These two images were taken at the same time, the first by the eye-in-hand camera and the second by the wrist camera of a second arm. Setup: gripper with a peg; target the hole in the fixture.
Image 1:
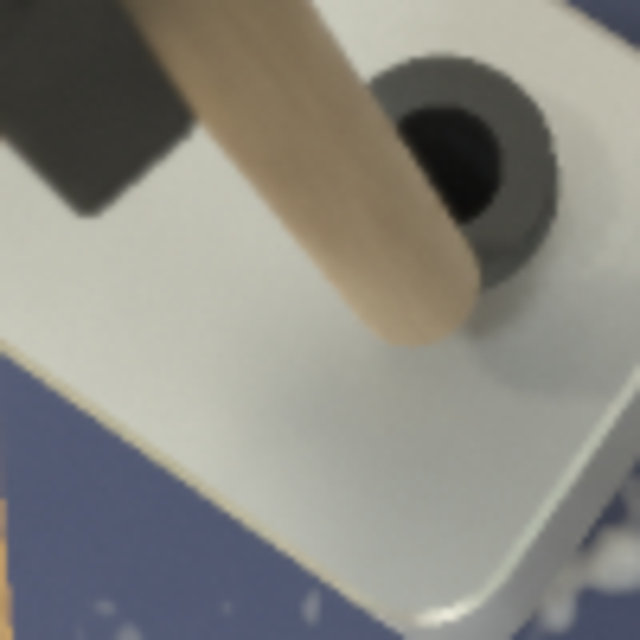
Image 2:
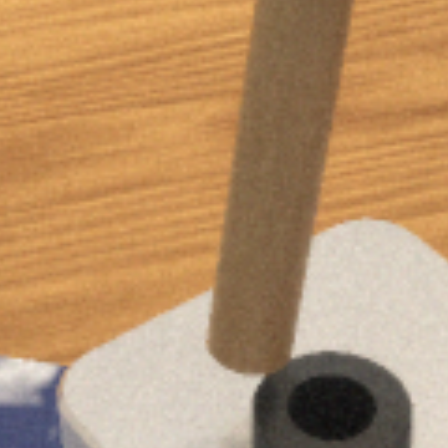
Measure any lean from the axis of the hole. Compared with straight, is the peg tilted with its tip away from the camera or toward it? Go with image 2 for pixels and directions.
It's tilted with its tip toward the camera.
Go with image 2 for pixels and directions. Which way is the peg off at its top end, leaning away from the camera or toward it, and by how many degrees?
Away from the camera, 5°
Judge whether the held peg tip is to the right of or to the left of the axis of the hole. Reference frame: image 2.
left
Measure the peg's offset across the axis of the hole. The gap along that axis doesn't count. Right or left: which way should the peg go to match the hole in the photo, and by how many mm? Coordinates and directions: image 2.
Right, 9.1 mm
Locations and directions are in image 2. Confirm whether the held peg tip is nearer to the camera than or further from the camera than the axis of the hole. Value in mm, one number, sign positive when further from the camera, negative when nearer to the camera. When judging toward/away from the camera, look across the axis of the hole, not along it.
4.4
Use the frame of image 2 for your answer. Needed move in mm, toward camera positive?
4.4 mm
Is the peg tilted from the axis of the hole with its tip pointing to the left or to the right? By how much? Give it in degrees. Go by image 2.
8° left
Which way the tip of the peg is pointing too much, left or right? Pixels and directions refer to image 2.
It points too much to the left.
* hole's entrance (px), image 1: (439, 166)
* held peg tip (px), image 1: (415, 284)
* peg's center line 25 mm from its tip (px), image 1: (339, 178)
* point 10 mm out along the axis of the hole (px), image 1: (429, 137)
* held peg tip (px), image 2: (249, 346)
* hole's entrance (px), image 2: (331, 407)
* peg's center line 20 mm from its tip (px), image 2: (272, 201)
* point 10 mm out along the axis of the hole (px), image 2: (332, 342)
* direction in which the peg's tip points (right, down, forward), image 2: [-0.10, 0.86, 0.51]
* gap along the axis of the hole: 5.0 mm
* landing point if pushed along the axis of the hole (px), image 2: (250, 378)
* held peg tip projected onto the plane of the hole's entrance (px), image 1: (420, 295)
